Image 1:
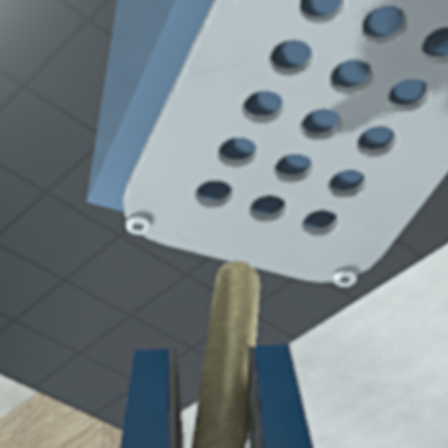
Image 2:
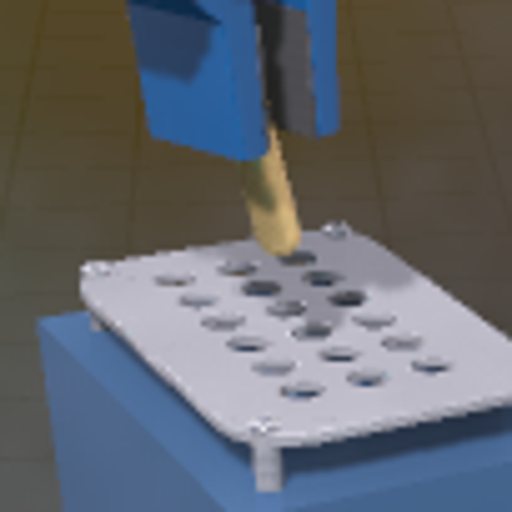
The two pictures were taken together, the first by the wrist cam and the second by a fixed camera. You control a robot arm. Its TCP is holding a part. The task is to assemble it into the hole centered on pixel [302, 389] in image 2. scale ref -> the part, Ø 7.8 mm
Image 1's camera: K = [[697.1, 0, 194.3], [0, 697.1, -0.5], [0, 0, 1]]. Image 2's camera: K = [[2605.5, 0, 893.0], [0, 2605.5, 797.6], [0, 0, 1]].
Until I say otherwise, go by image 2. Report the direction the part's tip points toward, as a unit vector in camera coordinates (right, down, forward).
[0.10, 0.79, 0.61]

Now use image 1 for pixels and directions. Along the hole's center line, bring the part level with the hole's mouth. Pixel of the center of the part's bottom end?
[231, 174]

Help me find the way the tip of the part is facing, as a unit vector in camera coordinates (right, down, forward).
[0.15, -0.46, 0.87]

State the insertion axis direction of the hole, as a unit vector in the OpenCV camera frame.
[-0.02, -0.51, 0.86]

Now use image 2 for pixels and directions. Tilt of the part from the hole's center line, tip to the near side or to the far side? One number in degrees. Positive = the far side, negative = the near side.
4

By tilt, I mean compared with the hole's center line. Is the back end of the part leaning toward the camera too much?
Yes

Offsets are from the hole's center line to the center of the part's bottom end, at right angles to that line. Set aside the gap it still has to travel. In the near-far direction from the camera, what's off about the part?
It's too far from the camera.

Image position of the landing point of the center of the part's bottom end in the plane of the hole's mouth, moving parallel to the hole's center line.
[294, 375]

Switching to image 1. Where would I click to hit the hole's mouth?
[214, 194]

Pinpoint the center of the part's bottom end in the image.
[239, 266]

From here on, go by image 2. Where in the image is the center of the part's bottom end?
[283, 254]

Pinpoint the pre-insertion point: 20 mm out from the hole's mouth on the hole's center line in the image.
[293, 283]

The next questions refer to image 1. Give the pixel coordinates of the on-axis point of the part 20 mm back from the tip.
[227, 368]
